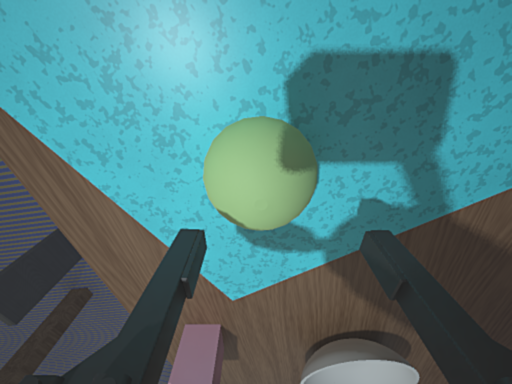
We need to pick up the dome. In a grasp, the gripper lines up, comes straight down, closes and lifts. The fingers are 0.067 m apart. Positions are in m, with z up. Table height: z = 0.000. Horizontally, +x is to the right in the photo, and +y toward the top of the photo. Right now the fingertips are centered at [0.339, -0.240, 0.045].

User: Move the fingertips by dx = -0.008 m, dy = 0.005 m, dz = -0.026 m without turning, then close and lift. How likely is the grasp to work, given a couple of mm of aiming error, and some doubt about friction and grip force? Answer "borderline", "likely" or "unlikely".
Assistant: borderline

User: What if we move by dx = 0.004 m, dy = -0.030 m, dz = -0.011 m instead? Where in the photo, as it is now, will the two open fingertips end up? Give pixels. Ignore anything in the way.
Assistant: [225, 264] and [345, 265]

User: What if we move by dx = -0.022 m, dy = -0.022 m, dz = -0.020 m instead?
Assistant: [181, 241] and [297, 242]

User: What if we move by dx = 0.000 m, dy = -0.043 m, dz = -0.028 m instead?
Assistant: [223, 257] and [324, 258]

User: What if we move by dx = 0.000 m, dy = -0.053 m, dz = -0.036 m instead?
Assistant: [226, 258] and [319, 259]

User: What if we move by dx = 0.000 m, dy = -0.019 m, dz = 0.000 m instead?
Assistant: [211, 268] and [351, 269]

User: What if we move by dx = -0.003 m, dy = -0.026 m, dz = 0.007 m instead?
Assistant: [203, 290] and [347, 291]
